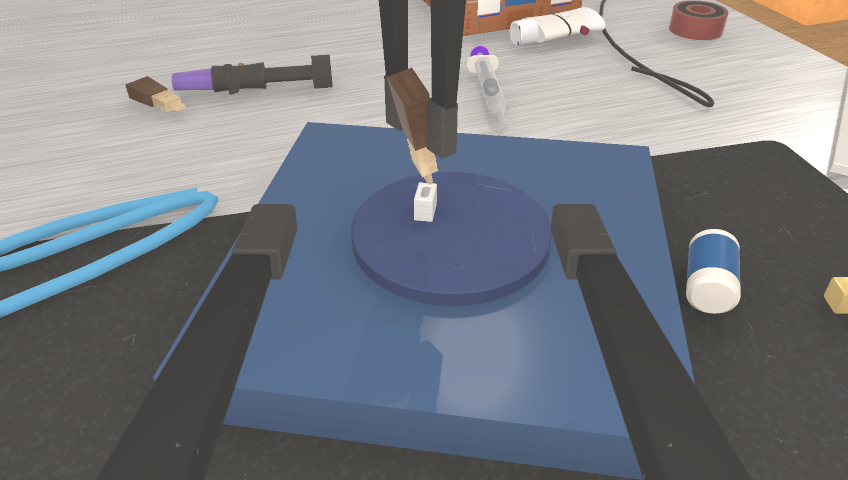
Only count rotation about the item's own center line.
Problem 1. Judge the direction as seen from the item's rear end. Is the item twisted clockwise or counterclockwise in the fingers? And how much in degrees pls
17° clockwise
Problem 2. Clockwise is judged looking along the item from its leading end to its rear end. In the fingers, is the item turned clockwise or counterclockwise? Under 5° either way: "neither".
Counterclockwise
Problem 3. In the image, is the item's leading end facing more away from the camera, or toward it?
Away
